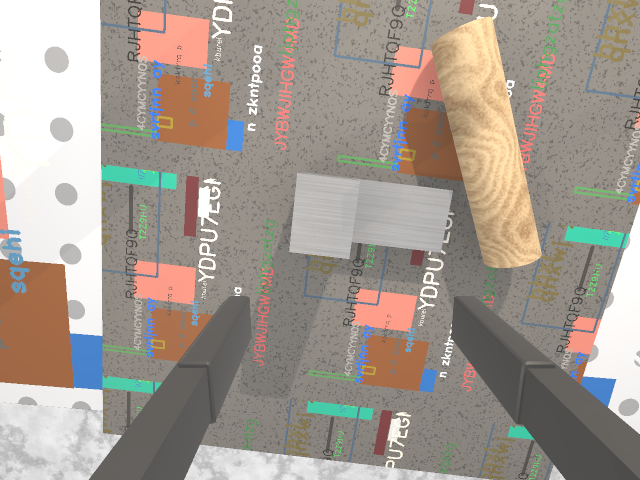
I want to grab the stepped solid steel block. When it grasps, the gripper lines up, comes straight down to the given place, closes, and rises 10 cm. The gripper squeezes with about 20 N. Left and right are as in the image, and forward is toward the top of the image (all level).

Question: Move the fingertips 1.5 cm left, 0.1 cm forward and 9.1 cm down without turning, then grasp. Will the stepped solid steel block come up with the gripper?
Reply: No.

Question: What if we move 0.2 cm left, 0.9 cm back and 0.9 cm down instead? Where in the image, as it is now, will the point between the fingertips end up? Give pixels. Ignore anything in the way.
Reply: (343, 327)

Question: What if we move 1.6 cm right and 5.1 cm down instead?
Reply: (373, 275)

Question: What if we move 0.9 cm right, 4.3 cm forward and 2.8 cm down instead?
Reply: (369, 197)

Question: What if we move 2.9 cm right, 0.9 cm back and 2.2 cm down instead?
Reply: (412, 314)

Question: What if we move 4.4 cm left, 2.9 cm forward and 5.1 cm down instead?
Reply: (259, 220)

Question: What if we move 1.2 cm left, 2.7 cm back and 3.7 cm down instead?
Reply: (321, 336)

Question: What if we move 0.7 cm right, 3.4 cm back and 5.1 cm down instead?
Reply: (356, 335)

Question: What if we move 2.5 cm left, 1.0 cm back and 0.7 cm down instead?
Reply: (287, 332)
